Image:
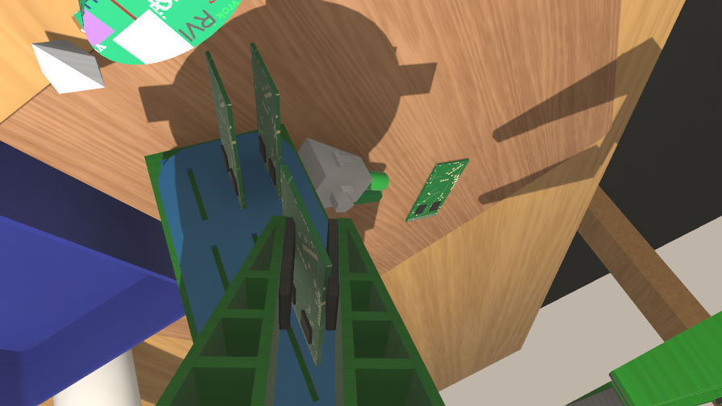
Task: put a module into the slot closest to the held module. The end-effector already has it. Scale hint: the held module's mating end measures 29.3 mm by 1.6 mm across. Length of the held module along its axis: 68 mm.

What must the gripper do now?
Shift the module 4.9 mm closer to the camera. Then push it straight in.
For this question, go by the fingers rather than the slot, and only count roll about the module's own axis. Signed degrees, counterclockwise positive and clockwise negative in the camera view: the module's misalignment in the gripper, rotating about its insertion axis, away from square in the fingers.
23°
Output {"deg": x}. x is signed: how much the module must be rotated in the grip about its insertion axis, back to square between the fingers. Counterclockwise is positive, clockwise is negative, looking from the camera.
{"deg": -23}
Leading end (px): (302, 325)
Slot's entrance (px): (301, 361)
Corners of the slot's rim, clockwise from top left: (284, 325), (290, 323), (319, 399), (313, 402)
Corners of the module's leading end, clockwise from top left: (285, 289), (290, 287), (320, 365), (315, 367)
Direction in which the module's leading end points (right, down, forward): [-0.10, 0.58, 0.81]
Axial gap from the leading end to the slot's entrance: 21.8 mm
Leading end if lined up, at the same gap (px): (302, 339)
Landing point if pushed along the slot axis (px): (302, 348)
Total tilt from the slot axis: 0°
